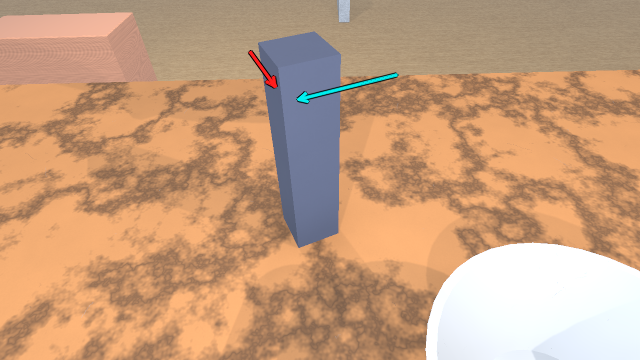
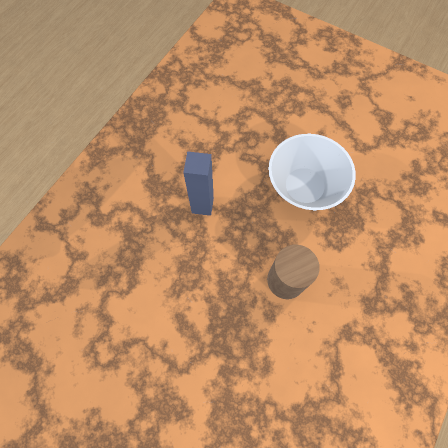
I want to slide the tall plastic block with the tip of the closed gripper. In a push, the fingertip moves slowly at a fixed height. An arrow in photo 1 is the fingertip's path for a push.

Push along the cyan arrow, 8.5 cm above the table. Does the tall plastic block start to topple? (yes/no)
yes
